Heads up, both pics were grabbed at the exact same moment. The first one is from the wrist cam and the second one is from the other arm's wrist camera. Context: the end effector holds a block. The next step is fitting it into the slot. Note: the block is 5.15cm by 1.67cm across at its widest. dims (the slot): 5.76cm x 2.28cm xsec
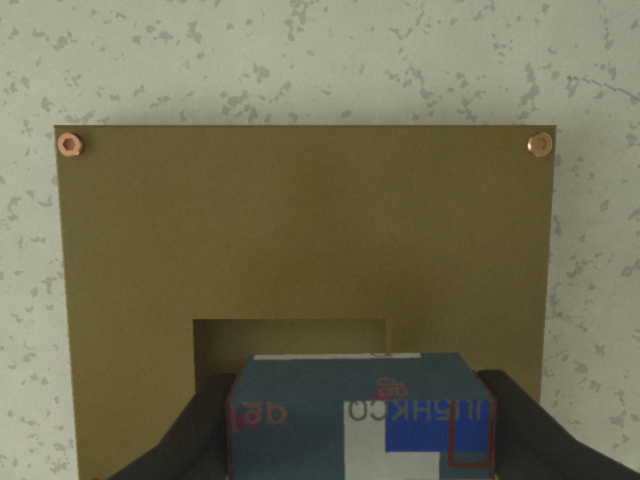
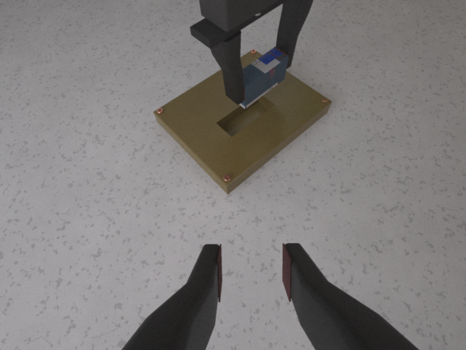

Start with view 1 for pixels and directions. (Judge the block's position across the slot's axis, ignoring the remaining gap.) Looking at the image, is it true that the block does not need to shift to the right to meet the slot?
Yes
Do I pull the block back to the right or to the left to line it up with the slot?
left
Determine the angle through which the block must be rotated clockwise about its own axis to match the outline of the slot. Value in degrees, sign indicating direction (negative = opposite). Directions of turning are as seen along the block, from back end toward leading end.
1
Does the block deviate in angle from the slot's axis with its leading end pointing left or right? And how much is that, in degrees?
1° right
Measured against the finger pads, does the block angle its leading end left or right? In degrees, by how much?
0°
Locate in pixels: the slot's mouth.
x=292, y=356
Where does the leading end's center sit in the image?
x=353, y=385
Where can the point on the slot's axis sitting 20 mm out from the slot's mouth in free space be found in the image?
x=288, y=385
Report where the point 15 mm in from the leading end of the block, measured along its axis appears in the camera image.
x=357, y=415
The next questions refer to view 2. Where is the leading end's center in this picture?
x=258, y=89
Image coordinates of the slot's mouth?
x=246, y=113
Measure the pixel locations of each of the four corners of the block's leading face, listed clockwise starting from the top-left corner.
x=232, y=99, x=271, y=70, x=284, y=79, x=244, y=109
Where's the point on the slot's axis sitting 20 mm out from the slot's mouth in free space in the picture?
x=246, y=98
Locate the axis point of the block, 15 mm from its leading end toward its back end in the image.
x=259, y=76
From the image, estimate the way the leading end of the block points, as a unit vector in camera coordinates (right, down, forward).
[0.04, 0.45, 0.89]
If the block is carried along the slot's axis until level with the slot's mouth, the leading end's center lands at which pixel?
x=257, y=105
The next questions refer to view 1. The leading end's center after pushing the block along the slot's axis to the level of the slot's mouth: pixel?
x=348, y=355
